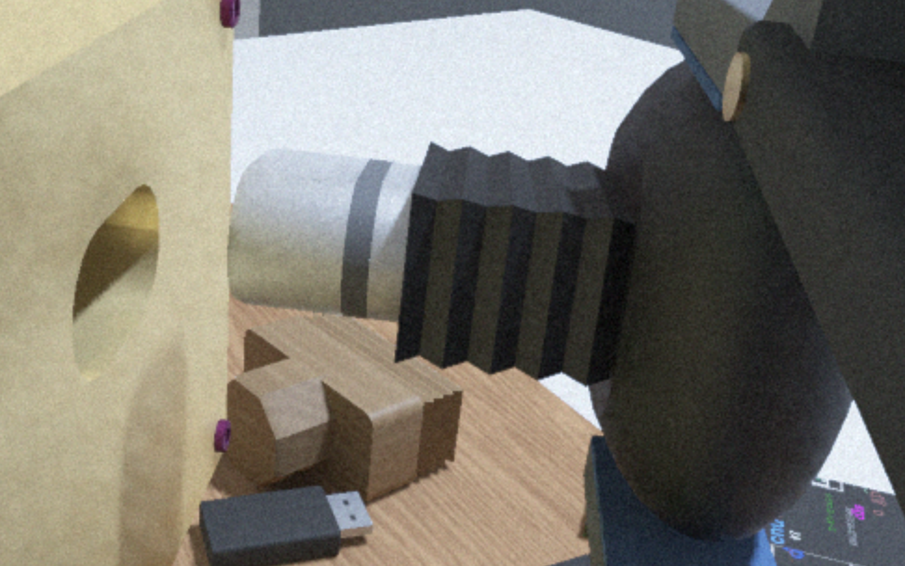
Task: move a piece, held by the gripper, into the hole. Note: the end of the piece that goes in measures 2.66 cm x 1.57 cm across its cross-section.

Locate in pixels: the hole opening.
(120, 278)
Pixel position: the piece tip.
(253, 221)
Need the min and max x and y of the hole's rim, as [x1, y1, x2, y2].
[72, 184, 159, 380]
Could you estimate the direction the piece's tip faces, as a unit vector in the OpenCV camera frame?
[-0.99, -0.12, -0.02]
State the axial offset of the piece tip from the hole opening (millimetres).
10.3 mm
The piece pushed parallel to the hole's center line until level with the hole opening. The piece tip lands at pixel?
(165, 210)
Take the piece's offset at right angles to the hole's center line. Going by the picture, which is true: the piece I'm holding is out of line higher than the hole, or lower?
higher
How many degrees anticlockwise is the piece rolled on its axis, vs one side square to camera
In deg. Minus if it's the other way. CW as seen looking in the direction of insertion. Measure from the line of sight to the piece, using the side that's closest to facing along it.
15
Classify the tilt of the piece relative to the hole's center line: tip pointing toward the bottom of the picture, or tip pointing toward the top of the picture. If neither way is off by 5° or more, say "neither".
neither
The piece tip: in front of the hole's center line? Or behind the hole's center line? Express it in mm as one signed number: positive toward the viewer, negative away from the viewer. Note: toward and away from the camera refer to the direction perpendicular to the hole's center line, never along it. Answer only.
-13.7
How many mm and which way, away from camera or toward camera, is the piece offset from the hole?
13.7 mm away from the camera.
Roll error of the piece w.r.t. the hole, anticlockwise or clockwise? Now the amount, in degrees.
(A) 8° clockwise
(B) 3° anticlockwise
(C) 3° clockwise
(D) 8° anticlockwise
A
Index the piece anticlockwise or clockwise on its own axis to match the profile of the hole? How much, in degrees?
Anticlockwise, 8°
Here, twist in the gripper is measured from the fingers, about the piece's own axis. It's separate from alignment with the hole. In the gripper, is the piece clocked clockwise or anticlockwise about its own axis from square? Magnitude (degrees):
Clockwise, 8°
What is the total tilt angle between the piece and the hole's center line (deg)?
0°
